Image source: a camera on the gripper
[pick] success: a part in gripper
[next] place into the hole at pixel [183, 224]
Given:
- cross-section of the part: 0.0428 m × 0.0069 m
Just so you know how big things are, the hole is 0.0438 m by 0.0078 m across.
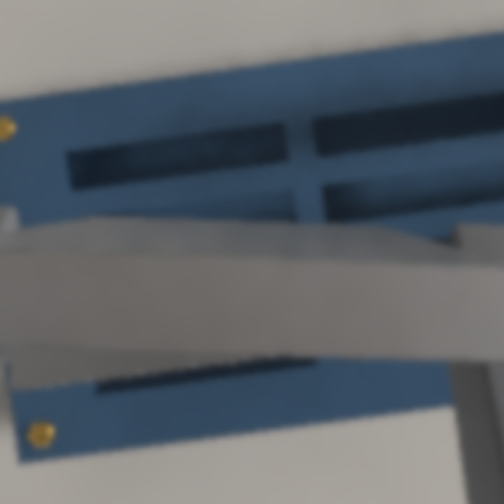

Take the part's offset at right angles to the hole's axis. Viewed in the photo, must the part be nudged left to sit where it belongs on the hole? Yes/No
Yes

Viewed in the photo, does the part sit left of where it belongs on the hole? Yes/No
No

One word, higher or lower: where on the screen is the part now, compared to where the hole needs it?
higher

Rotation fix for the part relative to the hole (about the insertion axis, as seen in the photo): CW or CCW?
CCW

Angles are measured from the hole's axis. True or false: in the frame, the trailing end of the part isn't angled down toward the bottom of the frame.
True

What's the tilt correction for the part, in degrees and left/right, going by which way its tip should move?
2° right

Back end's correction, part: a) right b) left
b

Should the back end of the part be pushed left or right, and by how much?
Left, 2°
